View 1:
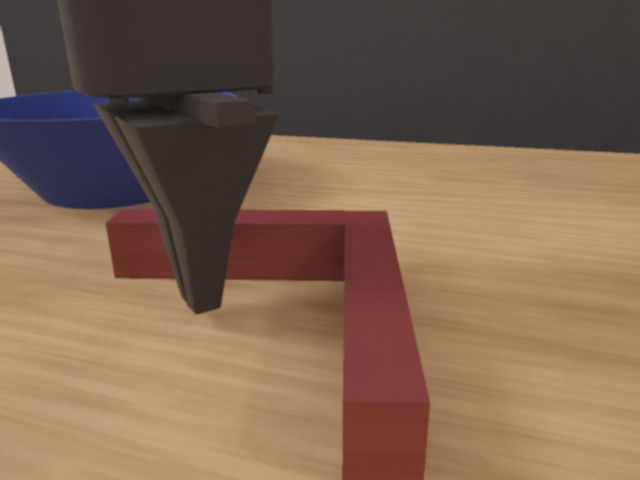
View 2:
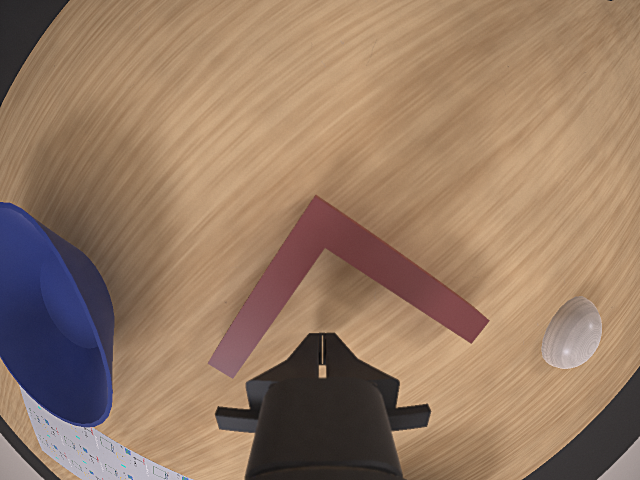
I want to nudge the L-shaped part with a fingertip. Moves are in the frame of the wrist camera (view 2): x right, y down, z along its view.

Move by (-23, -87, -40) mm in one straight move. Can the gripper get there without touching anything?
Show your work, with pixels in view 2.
Path of the gripper's tip: (322, 338) to (272, 179)
Height above the table: 6 mm to 29 mm
After 30 mm, a finger hits the L-shaped part at (287, 300).
Answer: No.

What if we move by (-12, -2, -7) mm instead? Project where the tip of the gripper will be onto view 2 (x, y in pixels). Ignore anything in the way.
(302, 339)

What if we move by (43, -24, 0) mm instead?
(393, 299)

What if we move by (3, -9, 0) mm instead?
(327, 324)

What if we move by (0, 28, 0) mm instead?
(322, 379)

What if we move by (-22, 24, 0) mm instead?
(287, 372)
